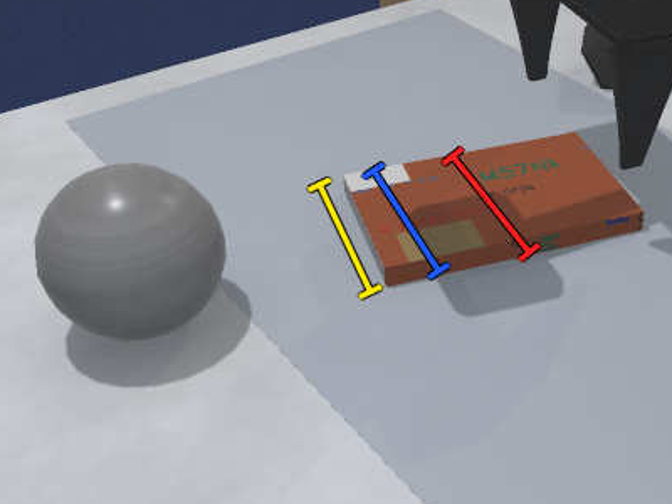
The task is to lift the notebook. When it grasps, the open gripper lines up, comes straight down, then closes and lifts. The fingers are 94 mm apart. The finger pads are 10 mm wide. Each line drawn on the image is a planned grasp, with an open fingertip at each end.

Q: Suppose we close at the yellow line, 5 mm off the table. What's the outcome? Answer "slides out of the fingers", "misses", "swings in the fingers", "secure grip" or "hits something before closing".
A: misses
